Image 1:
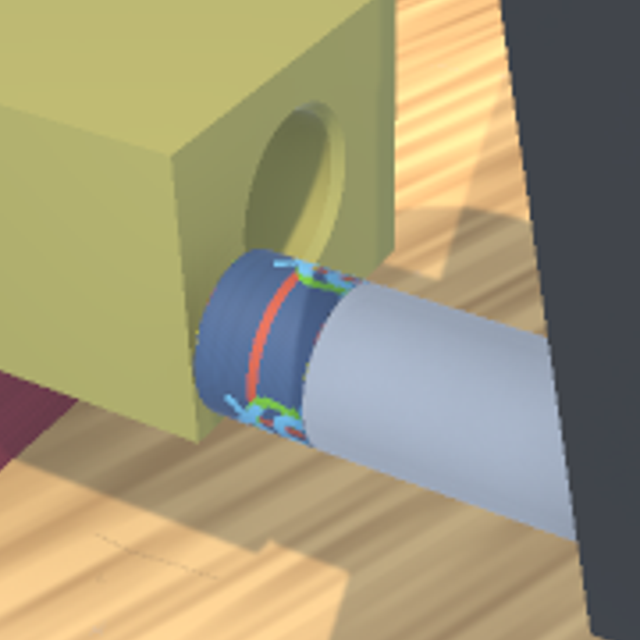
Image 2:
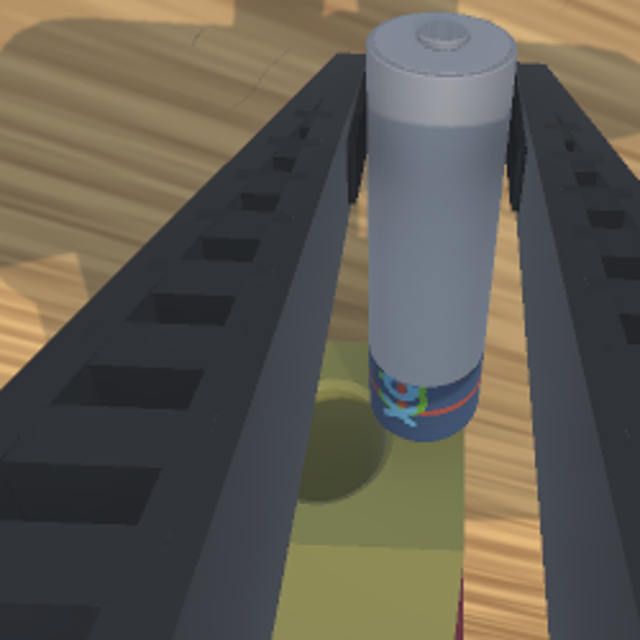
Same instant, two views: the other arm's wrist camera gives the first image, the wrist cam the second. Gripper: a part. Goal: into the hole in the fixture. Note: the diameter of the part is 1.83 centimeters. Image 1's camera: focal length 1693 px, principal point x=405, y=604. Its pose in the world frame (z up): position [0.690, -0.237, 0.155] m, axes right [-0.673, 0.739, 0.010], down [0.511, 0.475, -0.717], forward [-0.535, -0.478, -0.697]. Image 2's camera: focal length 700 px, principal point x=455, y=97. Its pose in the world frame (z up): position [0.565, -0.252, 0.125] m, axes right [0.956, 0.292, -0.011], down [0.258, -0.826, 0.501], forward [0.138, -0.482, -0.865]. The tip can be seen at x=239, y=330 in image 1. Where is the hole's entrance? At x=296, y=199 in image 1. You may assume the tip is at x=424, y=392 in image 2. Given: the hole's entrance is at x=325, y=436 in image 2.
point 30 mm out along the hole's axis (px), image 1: x=542, y=274
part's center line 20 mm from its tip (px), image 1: x=402, y=385
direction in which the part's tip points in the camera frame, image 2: [-0.06, 0.86, 0.50]
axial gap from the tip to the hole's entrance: 2 mm
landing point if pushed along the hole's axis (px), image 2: x=424, y=399
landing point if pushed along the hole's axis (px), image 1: x=225, y=326
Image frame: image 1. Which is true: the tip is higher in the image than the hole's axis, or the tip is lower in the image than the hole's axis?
lower
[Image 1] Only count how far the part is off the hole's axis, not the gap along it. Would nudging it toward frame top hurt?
No
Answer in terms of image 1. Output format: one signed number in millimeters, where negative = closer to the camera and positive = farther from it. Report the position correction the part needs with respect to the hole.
7
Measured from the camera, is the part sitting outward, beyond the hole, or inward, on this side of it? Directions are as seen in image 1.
Inward
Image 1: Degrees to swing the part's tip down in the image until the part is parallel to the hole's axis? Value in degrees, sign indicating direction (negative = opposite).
0
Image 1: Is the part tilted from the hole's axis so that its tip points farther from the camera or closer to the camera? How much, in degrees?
0 degrees
